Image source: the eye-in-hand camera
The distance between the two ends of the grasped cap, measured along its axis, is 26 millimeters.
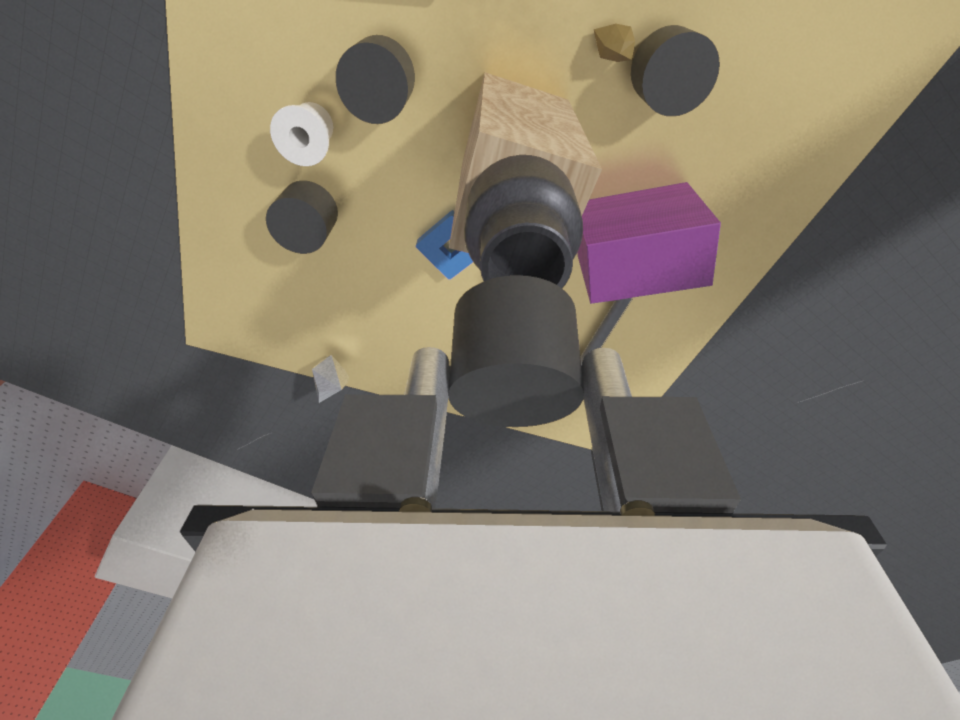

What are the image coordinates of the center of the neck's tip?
[526, 267]
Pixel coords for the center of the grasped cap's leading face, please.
[514, 315]
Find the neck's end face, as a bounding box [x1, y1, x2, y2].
[482, 225, 571, 304]
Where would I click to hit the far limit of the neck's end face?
[528, 304]
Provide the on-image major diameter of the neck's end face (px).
90 px
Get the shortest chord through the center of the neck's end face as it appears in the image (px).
78 px
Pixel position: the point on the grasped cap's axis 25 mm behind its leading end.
[515, 396]
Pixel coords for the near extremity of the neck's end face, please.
[523, 225]
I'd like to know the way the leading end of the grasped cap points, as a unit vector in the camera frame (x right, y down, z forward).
[0.03, -0.84, 0.54]
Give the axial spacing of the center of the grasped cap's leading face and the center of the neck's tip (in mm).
21 mm
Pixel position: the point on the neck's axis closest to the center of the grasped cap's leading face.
[530, 306]
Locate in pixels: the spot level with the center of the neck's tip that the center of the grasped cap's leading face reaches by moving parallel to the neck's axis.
[512, 276]
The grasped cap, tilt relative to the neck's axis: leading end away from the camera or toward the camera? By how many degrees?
Toward, 17°
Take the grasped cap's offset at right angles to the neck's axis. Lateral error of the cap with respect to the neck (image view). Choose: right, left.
Left
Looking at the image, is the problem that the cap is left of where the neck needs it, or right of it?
It's left of it.
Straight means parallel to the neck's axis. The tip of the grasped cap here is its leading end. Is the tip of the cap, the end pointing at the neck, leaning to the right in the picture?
Yes
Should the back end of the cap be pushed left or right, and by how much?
Right, 2°
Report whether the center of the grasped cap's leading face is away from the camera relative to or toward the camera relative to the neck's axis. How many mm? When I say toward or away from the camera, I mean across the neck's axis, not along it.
Away, 3 mm
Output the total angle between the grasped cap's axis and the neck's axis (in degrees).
17°
